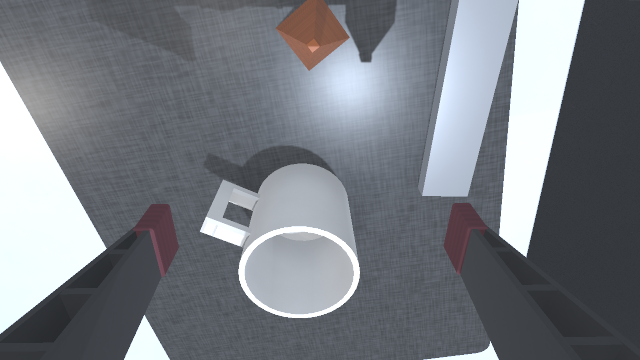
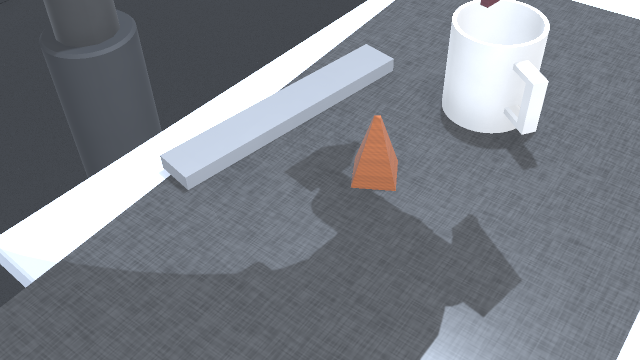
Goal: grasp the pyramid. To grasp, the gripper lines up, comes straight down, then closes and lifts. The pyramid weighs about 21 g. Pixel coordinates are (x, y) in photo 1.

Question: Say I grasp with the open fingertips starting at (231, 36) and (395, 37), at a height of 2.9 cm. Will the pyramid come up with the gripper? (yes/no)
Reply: yes
